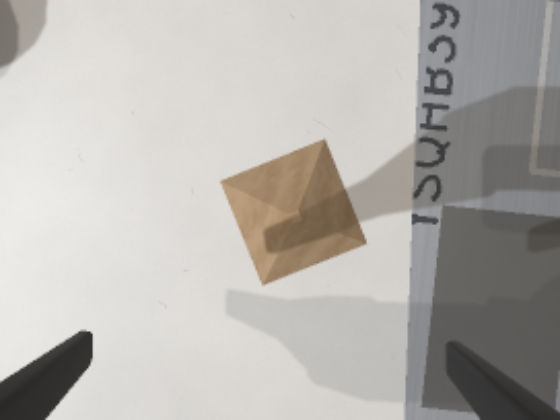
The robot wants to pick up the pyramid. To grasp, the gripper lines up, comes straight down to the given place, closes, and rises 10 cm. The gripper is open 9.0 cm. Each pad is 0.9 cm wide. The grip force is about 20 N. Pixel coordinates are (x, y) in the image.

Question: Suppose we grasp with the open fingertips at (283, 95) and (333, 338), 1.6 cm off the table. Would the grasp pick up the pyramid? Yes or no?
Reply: No
